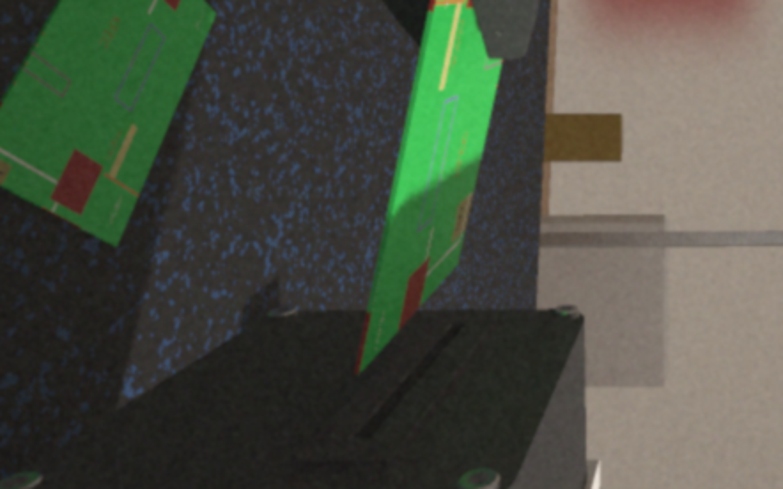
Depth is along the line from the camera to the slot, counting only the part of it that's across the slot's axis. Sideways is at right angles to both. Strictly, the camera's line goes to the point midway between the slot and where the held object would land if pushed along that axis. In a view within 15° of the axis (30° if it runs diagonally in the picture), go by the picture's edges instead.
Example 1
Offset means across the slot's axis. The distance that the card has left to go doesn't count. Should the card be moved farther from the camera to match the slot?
Yes
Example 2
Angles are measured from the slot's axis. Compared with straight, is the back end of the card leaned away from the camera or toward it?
Toward the camera
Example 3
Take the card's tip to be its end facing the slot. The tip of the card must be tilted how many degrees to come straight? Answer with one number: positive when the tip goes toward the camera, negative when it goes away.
+9°
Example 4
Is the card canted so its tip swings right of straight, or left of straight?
Left
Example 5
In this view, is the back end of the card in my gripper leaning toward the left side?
No
